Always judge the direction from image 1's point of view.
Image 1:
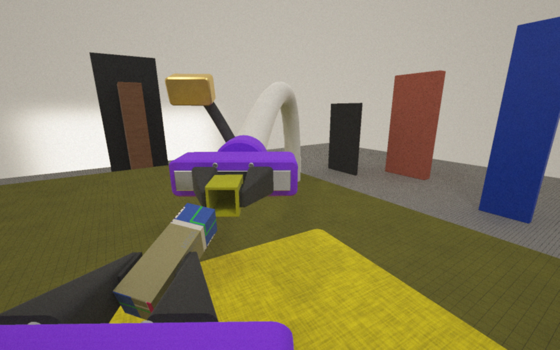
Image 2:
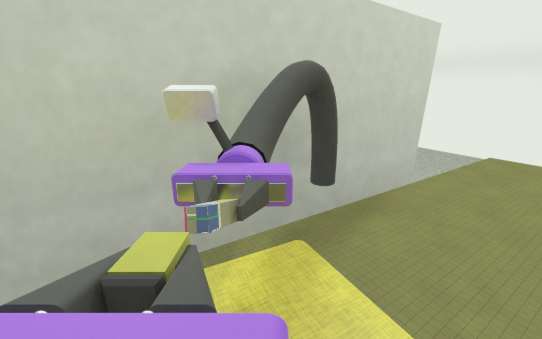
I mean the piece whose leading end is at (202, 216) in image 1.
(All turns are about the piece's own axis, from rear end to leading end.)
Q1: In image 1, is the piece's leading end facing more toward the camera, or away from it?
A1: away

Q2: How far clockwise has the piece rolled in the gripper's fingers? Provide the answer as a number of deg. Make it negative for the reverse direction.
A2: 3.6
